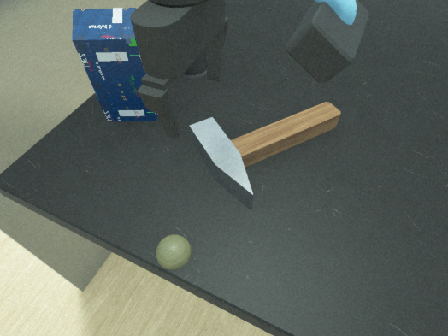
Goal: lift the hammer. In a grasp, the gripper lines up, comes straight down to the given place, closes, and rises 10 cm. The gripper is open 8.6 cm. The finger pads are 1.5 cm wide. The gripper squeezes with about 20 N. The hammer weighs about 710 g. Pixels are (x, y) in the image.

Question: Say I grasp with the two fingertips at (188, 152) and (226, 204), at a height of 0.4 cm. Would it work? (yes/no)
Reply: no
